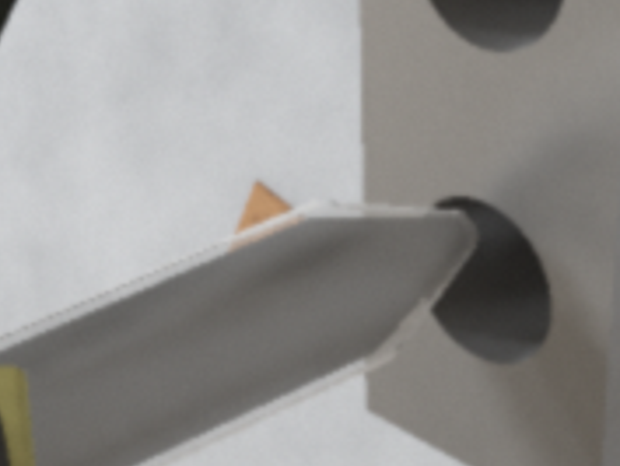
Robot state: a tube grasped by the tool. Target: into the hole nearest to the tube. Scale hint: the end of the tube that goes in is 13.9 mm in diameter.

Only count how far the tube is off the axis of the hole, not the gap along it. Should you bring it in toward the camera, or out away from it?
Out away from it
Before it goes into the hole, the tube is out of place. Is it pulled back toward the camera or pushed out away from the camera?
Pulled back
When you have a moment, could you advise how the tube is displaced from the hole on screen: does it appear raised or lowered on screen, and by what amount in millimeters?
Raised, 4.3 mm
